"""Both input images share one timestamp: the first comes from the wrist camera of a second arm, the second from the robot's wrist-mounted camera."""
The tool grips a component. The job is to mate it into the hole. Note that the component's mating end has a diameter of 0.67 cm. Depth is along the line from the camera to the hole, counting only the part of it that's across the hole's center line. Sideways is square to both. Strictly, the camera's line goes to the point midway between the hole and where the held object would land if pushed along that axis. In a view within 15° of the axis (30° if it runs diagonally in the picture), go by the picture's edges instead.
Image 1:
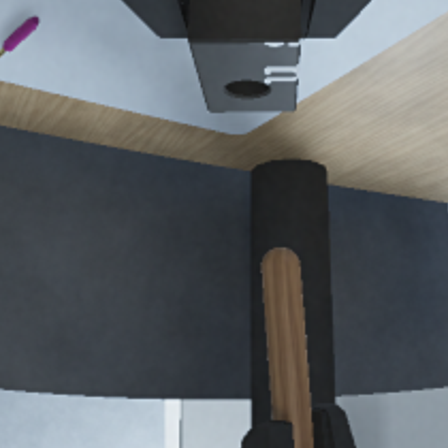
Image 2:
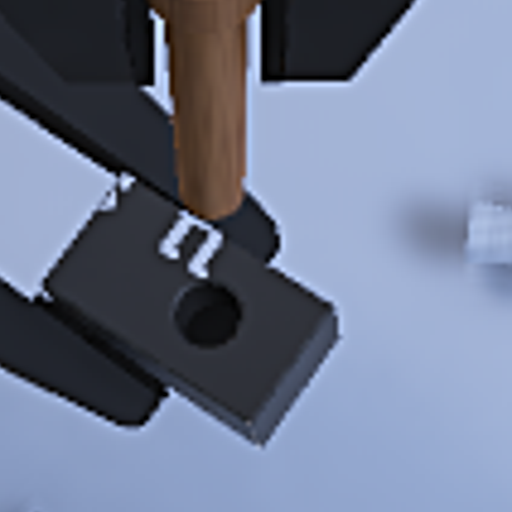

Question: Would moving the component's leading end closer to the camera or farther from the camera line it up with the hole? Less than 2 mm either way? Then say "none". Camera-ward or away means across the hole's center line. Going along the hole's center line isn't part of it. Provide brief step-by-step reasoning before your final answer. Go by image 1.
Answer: Image 1: tip at (279, 247), hole at (247, 89)
Image 2: tip at (212, 198), hole at (207, 313)
Let g be the gap along the axis, d the offset away from image 1's camera, and s the offset to the right in image 1
s ≈ 5.8 mm
In image 1 it looks 27.5 mm out along the axis: 0.92 g + 0.38 d - 0.01 s = 27.5
In image 2 it looks 10.9 mm out along the axis: 0.3 g - 0.82 d + 0.49 s = 10.9
Solving: g = 29.5 mm, d = 1.0 mm
=> none
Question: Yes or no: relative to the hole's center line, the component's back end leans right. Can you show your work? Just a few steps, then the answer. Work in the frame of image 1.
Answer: Tip at (279, 247)
30 mm back along its center line: (291, 415)
If it were straight, that would be at (280, 418)
The difference has a component of 12.4 px right
At about 5.86 px/mm, that's 12.4 / 5.86 = 2.1 mm
Its back end leans asin(2.1 / 30) = 4° that way, so its tip points left
=> Yes
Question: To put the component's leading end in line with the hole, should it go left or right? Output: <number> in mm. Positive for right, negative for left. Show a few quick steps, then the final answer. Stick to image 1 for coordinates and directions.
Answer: Tip at (279, 247), hole at (247, 89)
Gap along the axis ≈ 29.4 mm
Pushed straight in, it lands at (277, 91)
Its miss has a component of 30.8 px right
Scale that way ≈ 5.32 px/mm
Offset = 30.8 / 5.32 = 5.8 mm
=> -5.8
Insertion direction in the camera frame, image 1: [0.00, -0.93, 0.36]
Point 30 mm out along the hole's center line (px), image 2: (172, 235)
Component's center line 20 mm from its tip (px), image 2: (209, 120)
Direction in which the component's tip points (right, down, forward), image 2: [-0.02, 0.35, 0.93]
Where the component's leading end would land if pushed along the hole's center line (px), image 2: (239, 280)
